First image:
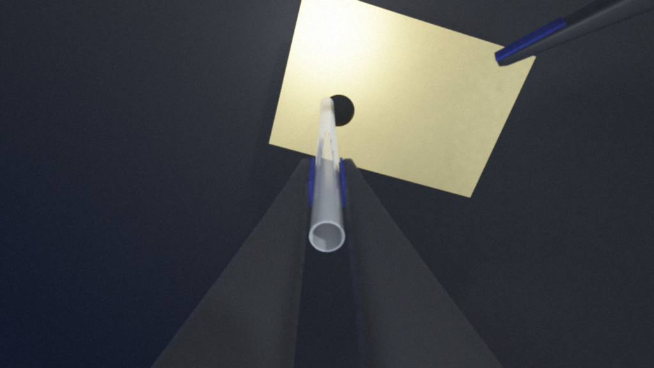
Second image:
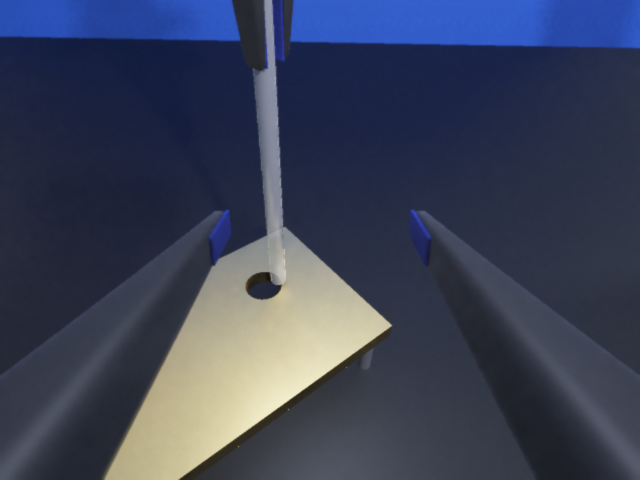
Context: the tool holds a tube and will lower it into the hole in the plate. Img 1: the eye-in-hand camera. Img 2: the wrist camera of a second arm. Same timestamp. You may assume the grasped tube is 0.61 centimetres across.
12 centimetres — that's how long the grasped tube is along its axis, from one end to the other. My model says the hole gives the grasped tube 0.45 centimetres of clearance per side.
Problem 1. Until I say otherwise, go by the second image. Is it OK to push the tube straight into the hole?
Not yet. Shift the tube 6.2 mm to the left. Then slide it straight in.

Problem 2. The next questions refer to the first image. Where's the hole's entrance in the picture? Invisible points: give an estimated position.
x=338, y=110

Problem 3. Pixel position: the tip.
x=327, y=103

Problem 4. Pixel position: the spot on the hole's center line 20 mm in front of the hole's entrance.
x=339, y=120

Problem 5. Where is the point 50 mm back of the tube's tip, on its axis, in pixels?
x=327, y=131

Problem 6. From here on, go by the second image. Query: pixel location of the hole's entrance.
x=263, y=285

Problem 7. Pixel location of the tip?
x=278, y=279

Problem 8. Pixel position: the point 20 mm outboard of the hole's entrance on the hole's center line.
x=260, y=251

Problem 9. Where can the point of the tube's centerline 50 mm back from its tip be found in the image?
x=271, y=181

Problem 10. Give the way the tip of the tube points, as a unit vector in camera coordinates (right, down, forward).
[-0.02, 0.72, 0.69]

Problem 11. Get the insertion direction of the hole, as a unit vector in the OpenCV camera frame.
[-0.02, 0.72, 0.69]

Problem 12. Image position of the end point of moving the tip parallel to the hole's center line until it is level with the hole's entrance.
x=278, y=281

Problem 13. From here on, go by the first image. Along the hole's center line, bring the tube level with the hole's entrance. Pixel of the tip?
x=327, y=103
